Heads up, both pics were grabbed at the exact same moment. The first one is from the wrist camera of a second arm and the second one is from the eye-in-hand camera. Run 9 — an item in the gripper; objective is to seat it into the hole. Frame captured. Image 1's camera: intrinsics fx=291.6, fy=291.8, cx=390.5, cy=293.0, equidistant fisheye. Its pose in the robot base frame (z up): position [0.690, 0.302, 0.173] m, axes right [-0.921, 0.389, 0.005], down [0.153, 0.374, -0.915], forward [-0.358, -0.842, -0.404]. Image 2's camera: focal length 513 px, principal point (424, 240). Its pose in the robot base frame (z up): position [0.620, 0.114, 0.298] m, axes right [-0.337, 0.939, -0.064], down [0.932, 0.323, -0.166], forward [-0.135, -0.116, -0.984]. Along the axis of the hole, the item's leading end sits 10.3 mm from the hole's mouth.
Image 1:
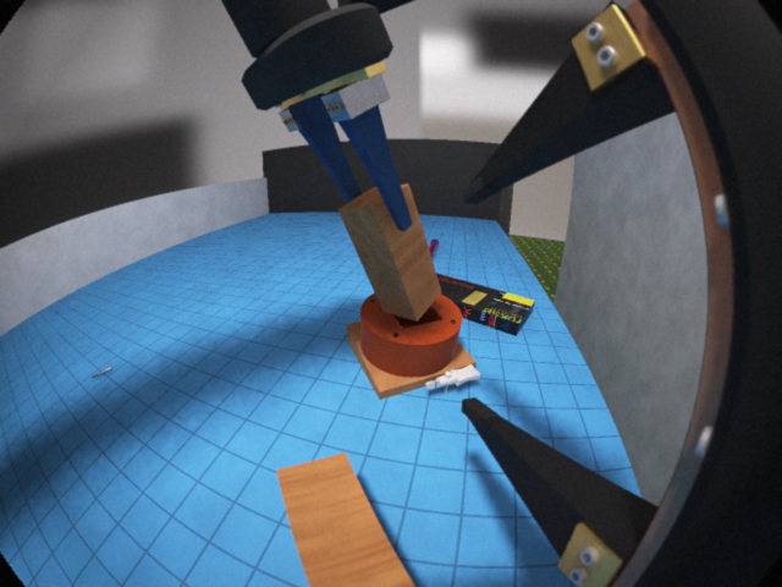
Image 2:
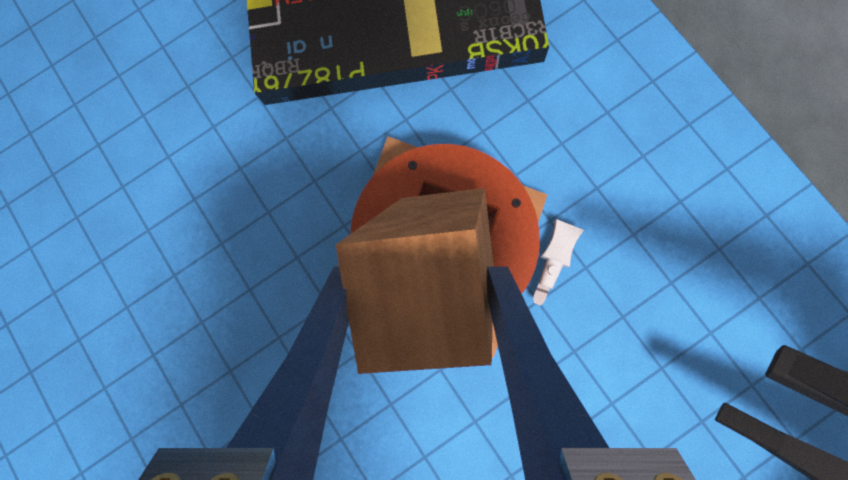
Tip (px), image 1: (412, 301)
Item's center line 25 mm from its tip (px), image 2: (442, 245)
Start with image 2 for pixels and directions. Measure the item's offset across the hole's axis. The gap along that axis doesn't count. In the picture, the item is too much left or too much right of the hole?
Too much left
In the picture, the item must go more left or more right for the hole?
More right
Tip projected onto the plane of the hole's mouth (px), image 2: (445, 237)
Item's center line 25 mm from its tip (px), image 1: (403, 279)
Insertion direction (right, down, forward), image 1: [-0.05, 0.86, 0.51]
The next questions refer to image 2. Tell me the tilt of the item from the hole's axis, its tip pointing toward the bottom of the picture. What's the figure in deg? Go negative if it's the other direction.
-19
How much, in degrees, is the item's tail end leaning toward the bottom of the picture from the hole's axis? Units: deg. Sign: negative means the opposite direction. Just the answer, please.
19
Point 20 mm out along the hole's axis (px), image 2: (452, 225)
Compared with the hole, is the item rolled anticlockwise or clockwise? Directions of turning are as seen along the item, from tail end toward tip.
Anticlockwise
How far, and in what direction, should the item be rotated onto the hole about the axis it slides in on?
27 degrees clockwise
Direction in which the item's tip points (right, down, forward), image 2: [0.14, -0.21, 0.97]
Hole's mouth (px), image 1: (413, 311)
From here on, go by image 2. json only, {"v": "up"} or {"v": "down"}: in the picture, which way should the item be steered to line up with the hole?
{"v": "up"}
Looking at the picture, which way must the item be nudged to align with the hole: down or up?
Up
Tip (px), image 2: (447, 234)
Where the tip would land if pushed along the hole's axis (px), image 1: (411, 311)
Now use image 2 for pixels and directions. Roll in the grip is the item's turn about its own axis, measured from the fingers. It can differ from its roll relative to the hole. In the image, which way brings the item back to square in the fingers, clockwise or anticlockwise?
clockwise
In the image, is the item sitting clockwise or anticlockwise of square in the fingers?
anticlockwise
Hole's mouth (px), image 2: (447, 231)
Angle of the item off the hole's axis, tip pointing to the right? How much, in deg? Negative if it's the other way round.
11
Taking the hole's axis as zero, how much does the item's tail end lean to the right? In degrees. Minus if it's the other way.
-11
